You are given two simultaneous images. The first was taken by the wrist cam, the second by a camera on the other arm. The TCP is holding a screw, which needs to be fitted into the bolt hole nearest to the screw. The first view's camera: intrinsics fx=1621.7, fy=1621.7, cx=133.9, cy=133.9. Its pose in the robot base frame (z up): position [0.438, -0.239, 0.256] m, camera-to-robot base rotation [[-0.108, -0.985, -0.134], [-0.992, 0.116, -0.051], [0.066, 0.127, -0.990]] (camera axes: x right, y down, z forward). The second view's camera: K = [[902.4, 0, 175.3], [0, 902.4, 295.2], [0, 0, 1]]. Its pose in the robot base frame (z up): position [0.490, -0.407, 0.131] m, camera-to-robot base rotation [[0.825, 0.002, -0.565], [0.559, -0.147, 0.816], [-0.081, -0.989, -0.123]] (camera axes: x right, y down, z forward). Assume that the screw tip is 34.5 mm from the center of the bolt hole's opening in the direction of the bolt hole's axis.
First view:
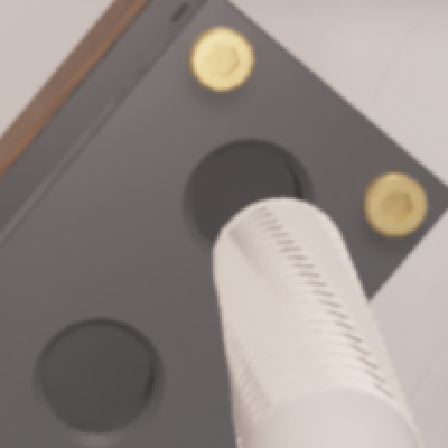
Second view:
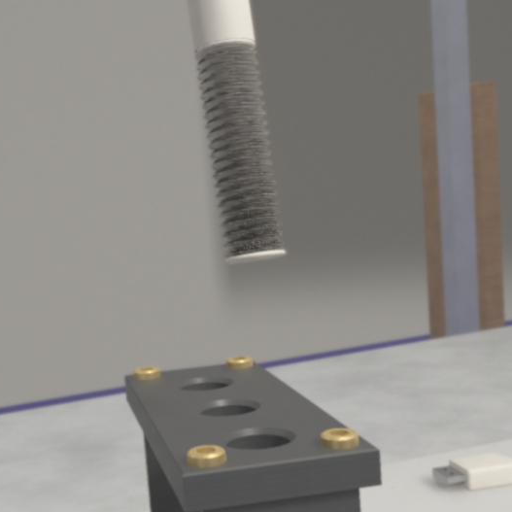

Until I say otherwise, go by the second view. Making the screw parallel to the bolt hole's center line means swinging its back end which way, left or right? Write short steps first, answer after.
Tip at [255, 259]
30 mm back along its center line: [232, 103]
If it were straight, that would be at [244, 98]
The difference has a component of 11.8 px left
At about 5.34 px/mm, that's 11.8 / 5.34 = 2.2 mm
Its back end leans asin(2.2 / 30) = 4° that way, so its tip points right
Answer: Right
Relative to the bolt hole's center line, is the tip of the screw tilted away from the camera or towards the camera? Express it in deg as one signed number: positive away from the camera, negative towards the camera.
-8
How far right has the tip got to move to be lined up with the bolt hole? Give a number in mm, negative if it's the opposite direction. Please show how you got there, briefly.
Tip at [255, 259], bolt hole at [257, 438]
Gap along the axis ≈ 34.5 mm
Pushed straight in, it lands at [268, 436]
Its miss has a component of 10.6 px right
Scale that way ≈ 5.18 px/mm
Offset = 10.6 / 5.18 = 2.0 mm
Answer: -2.0
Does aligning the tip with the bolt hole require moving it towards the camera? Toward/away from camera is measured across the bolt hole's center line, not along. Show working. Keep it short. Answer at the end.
The second view: tip at [255, 259], bolt hole at [257, 438]
The first view: tip at [279, 259], bolt hole at [249, 205]
Let g be the gap along the axis, d the offset away from the second view's camera, and s the offset to the right in the second view
s ≈ 2.0 mm
In the second view it looks 33.4 mm out along the axis: 0.96 g + 0.28 d = 33.4
In the first view it looks -0.9 mm across the axis (right is positive): -1.0 d + 0.04 s = -0.9
Solving: g = 34.5 mm, d = 1.0 mm
Answer: Yes
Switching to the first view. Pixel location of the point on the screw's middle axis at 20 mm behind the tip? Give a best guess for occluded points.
[302, 347]
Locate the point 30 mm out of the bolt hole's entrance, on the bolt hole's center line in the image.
[293, 260]
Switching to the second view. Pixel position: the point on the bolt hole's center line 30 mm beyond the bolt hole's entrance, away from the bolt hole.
[246, 284]
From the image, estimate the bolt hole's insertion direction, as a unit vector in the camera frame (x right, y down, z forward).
[0.08, 0.99, 0.12]
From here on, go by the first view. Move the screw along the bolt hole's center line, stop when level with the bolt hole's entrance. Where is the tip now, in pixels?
[231, 195]
